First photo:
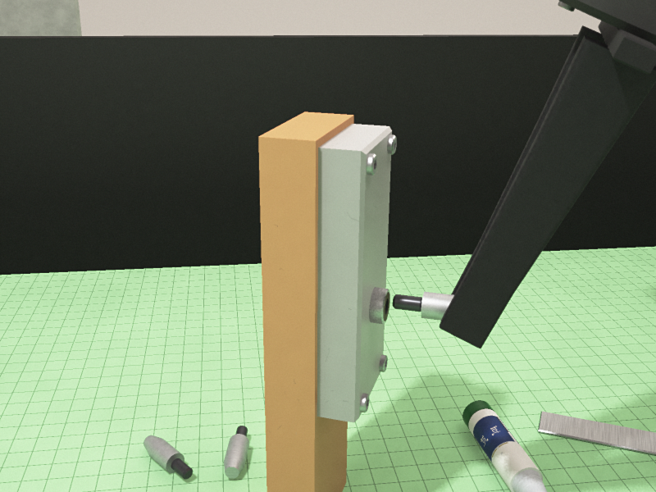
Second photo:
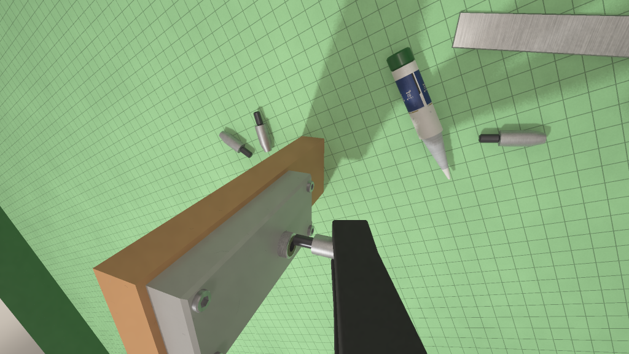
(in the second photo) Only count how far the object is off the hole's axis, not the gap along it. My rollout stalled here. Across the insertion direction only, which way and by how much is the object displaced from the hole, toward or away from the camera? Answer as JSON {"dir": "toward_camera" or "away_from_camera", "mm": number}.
{"dir": "toward_camera", "mm": 3.3}
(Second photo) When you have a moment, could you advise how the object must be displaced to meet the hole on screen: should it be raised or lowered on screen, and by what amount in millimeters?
Lowered, 3.4 mm
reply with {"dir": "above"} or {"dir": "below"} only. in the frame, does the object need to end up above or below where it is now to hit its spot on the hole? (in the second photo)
{"dir": "below"}
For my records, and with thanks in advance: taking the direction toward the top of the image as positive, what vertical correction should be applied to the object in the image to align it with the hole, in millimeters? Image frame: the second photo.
-3.4 mm
